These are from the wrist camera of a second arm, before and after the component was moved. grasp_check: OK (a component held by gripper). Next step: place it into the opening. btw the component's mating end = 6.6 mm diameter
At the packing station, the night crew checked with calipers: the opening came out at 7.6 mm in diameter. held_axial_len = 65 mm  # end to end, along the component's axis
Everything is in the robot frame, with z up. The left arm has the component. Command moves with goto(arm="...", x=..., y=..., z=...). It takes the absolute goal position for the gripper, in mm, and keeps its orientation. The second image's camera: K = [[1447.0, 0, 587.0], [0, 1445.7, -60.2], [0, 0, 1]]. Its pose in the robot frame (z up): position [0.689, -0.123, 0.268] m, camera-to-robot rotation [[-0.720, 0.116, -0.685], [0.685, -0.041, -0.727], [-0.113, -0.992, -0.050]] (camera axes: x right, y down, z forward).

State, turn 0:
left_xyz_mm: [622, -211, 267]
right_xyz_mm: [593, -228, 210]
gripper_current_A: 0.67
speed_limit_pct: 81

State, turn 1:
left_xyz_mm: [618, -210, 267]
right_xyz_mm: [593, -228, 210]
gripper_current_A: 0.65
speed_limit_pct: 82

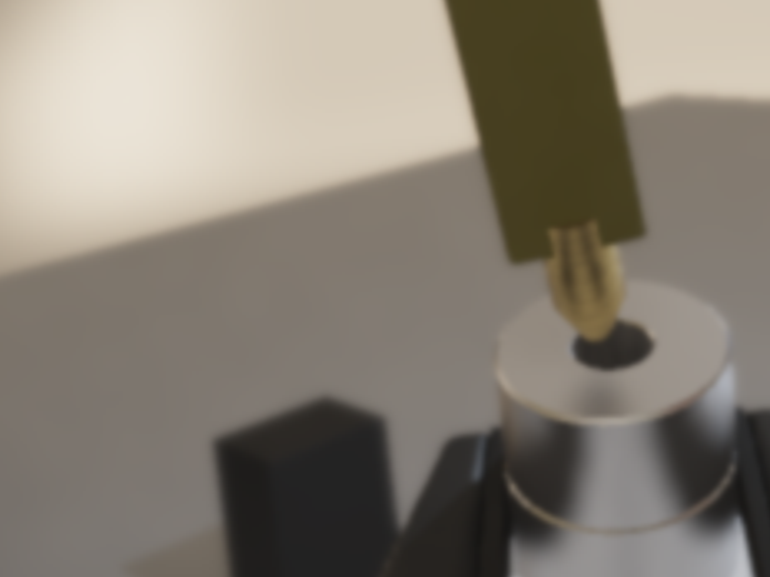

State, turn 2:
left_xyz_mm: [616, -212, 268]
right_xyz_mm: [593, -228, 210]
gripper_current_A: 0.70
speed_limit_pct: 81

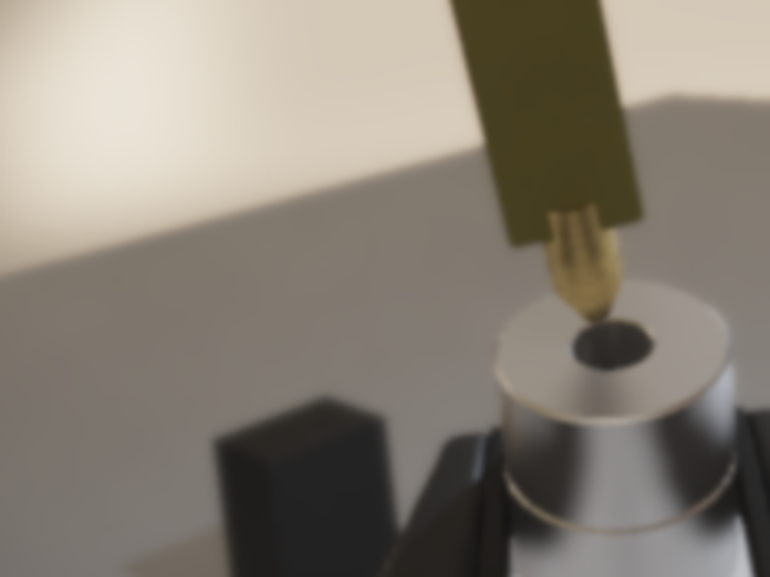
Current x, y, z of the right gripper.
[593, -228, 210]
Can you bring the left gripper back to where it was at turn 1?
goto(arm="left", x=618, y=-210, z=267)
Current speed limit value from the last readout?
81%
